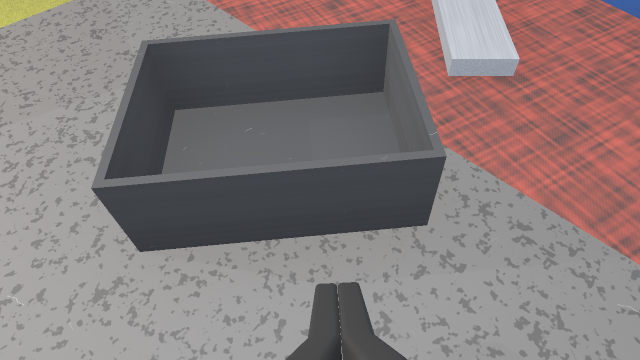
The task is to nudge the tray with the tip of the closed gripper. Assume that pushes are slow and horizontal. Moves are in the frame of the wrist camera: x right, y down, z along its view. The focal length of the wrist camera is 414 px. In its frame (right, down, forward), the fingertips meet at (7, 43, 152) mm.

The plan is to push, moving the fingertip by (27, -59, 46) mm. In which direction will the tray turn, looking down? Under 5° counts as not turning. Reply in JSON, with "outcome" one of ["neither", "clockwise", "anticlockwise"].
{"outcome": "anticlockwise"}

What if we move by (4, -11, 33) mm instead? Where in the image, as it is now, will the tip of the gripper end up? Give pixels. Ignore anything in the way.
(343, 251)

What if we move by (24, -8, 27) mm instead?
(389, 259)
